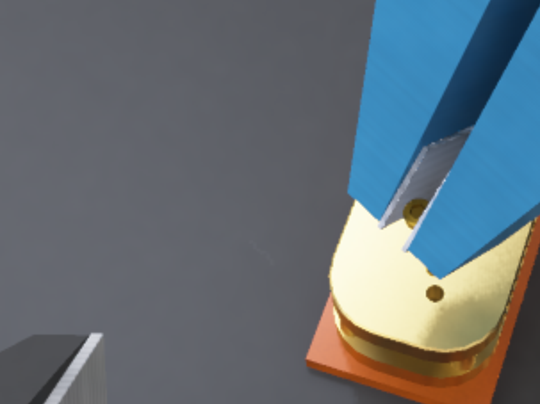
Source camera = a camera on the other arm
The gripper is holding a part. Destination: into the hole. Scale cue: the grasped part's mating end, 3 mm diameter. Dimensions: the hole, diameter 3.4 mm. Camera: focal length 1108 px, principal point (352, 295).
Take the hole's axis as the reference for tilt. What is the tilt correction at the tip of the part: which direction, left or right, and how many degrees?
Left, 8°
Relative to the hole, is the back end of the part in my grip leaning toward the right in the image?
No
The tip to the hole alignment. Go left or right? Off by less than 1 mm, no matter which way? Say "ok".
ok
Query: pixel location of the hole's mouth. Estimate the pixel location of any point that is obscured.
(435, 293)
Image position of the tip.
(434, 269)
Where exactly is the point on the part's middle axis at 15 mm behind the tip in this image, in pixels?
(424, 235)
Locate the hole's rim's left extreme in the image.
(425, 292)
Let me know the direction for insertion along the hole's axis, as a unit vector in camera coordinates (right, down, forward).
[0.03, 0.37, 0.93]
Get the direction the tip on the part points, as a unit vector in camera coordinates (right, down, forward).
[0.17, 0.34, 0.93]
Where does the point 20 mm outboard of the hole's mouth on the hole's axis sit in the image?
(439, 248)
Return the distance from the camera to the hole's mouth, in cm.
20.1 cm
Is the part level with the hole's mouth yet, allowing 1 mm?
no
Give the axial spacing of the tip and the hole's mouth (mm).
10.9 mm
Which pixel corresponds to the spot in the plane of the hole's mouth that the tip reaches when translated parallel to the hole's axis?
(432, 292)
